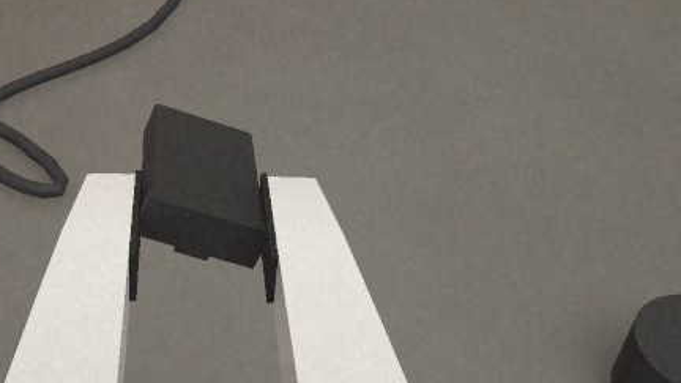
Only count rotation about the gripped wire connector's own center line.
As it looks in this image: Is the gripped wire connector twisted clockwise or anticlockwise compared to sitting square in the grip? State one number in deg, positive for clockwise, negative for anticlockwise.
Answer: 20

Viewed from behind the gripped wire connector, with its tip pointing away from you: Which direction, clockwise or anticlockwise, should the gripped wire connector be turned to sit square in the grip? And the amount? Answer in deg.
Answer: Anticlockwise, 20°

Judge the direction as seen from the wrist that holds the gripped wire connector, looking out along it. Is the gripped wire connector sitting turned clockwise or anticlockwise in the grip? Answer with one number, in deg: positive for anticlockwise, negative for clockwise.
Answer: -20

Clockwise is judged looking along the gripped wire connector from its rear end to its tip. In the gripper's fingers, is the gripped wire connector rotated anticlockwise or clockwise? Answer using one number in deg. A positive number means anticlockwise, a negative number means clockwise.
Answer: -20
